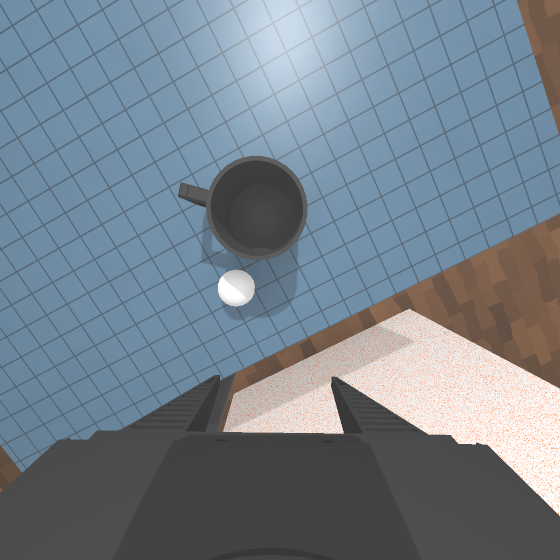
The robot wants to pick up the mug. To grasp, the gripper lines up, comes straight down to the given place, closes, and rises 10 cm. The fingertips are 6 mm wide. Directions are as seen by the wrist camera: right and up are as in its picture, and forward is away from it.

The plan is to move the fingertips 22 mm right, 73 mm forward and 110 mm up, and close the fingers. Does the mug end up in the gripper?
Yes

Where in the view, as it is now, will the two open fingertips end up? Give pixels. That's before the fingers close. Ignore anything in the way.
[267, 213] and [340, 215]

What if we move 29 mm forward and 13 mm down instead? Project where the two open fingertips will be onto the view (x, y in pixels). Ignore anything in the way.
[230, 383] and [322, 384]

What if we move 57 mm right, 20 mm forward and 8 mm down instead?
[318, 380] and [415, 381]

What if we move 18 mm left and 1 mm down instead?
[187, 381] and [298, 383]

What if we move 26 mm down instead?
[219, 427] and [331, 428]

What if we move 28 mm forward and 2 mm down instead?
[229, 367] and [322, 368]

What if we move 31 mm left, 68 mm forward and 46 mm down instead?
[201, 404] and [276, 405]

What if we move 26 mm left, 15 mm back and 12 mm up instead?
[159, 367] and [284, 369]
